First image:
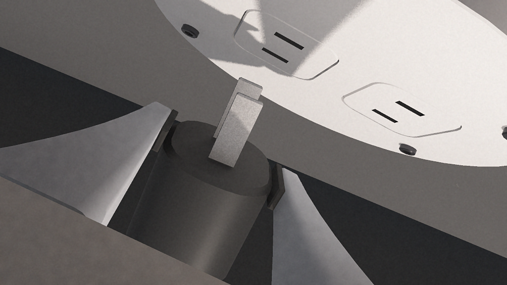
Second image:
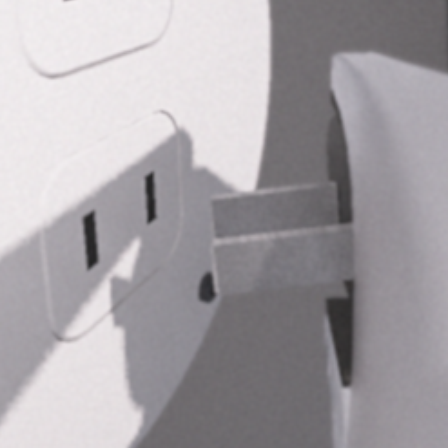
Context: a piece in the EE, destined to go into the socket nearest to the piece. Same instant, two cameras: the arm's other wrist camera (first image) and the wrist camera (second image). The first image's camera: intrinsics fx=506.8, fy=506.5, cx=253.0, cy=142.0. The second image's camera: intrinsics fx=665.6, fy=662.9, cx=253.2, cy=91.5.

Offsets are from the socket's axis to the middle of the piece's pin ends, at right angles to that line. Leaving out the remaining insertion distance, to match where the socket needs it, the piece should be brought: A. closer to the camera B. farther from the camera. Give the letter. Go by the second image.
A
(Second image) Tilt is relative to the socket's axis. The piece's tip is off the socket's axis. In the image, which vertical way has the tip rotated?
Down
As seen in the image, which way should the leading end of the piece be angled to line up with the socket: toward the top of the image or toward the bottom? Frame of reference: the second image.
top
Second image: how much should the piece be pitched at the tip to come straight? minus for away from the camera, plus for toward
-24°
